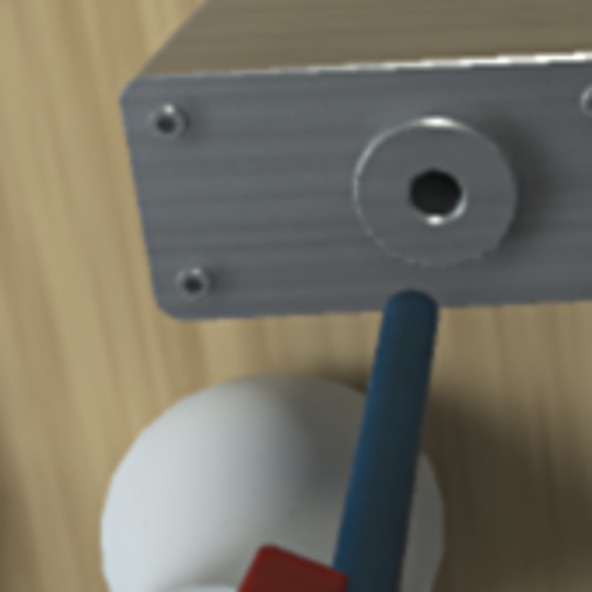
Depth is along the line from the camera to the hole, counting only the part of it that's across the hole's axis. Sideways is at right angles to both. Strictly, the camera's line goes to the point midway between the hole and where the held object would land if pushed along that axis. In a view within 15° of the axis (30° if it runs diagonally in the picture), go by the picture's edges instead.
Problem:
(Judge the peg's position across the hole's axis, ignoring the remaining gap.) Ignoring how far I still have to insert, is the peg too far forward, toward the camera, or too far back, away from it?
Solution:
It's too far back.
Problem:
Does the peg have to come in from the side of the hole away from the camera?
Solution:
Yes
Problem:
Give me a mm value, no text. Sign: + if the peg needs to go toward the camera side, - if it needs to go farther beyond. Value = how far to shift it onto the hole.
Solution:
2.5
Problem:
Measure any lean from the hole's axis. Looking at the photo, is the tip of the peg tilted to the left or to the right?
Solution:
To the left.
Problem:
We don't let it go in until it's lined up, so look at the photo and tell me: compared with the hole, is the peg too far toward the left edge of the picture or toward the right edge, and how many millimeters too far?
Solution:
Toward the right edge, 2.2 mm
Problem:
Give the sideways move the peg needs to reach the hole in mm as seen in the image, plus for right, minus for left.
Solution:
-2.2 mm
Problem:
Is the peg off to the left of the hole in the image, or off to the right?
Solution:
It's off to the right.
